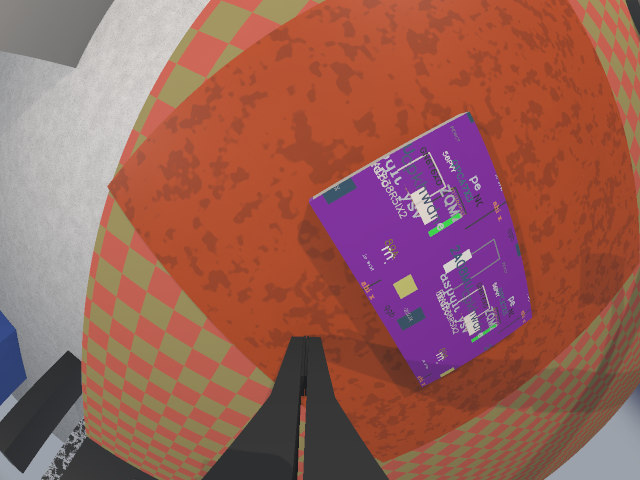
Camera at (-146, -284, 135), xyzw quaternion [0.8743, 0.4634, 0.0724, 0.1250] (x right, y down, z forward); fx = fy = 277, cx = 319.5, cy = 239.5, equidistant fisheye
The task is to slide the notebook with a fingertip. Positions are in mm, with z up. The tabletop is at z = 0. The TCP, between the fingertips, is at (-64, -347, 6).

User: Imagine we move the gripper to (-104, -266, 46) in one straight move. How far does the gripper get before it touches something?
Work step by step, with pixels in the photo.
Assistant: Path of the gripper's tip: (306, 345) to (426, 234)
Height above the table: 6 mm to 46 mm
Nothing is in the way.
Answer: All the way

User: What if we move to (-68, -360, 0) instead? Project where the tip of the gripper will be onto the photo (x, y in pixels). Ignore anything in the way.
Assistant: (285, 345)

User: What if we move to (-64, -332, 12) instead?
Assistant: (328, 340)

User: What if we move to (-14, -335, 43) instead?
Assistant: (374, 428)

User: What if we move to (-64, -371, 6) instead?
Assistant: (274, 361)
